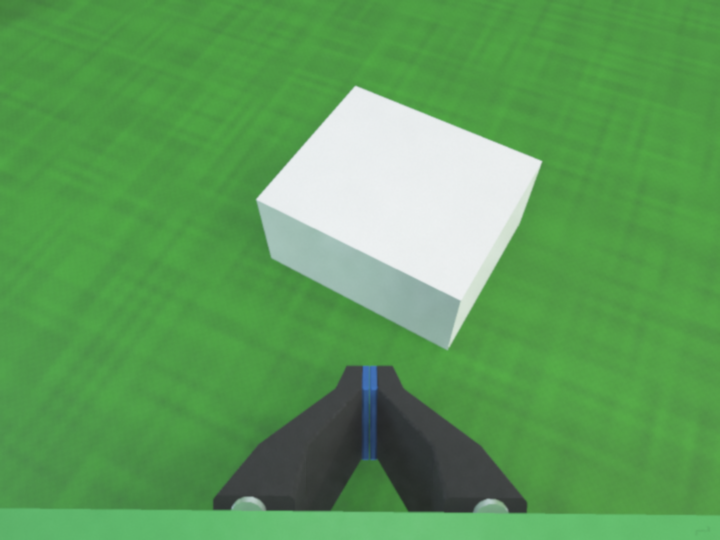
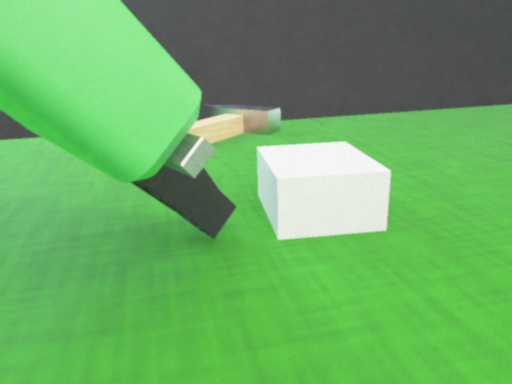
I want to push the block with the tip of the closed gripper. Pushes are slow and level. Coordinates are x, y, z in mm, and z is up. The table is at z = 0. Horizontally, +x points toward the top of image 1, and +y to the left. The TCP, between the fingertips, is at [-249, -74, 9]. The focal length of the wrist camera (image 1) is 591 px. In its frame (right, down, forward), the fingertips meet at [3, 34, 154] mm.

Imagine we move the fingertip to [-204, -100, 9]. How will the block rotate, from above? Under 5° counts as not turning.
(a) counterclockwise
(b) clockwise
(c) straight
a

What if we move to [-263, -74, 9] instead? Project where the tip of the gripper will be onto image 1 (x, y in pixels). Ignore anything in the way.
[370, 453]
